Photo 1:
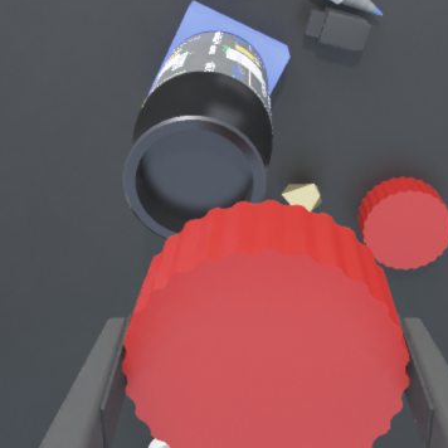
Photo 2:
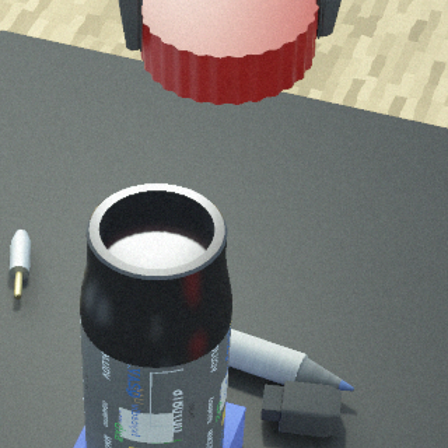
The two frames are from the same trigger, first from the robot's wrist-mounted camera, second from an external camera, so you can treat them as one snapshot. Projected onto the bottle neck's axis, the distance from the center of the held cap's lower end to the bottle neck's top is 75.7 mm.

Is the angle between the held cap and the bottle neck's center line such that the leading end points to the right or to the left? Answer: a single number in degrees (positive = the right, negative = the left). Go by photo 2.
2
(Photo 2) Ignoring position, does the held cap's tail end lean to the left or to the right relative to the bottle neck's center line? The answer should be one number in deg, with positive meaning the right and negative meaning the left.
-2
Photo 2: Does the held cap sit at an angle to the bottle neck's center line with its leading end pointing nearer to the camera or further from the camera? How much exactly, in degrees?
0°
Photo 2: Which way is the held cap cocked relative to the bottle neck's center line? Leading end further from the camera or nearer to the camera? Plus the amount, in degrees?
0°
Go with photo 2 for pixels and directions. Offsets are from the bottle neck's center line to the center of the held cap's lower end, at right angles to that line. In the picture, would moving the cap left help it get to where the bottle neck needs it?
Yes
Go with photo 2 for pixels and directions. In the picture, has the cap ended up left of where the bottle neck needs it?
No
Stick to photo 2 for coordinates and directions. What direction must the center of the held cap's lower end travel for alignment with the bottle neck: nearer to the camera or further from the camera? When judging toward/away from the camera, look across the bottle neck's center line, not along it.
Nearer
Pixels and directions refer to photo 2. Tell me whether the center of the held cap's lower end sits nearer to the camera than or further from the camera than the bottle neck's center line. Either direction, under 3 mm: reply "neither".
Further
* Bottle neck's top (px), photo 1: (194, 184)
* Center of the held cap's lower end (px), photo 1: (265, 311)
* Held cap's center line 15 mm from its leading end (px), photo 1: (264, 359)
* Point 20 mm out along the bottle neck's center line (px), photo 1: (188, 212)
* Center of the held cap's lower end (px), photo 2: (227, 50)
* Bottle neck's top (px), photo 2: (156, 228)
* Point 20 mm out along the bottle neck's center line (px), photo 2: (157, 188)
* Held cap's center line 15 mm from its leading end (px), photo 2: (228, 14)
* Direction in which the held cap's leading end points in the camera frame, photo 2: [0.05, 0.64, 0.77]
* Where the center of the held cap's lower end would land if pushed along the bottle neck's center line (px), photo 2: (218, 213)
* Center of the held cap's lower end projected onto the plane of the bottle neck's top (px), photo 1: (260, 170)
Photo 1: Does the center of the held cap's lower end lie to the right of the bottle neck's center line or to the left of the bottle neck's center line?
Right
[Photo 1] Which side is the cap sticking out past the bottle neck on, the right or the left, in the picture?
right
